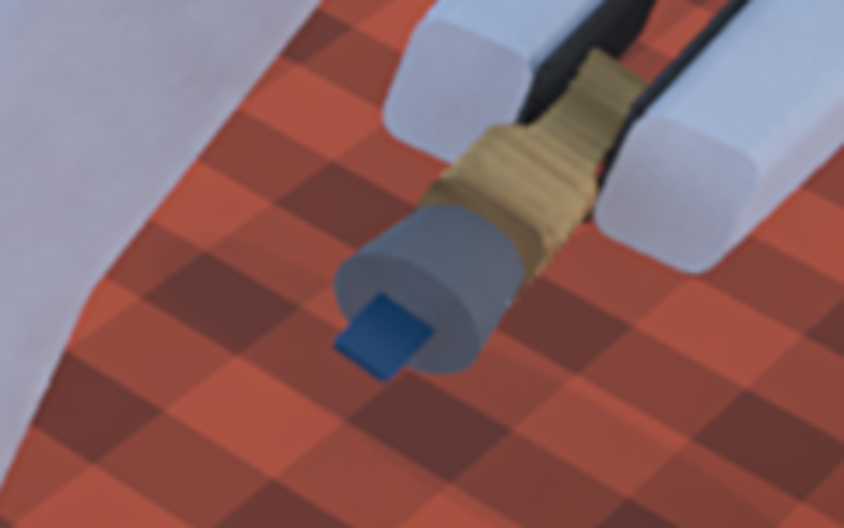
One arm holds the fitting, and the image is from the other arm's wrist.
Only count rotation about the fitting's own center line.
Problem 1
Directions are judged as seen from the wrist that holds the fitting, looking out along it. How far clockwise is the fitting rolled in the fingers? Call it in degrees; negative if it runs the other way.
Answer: -10.4
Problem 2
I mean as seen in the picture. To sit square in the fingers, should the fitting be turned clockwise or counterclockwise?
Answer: counterclockwise
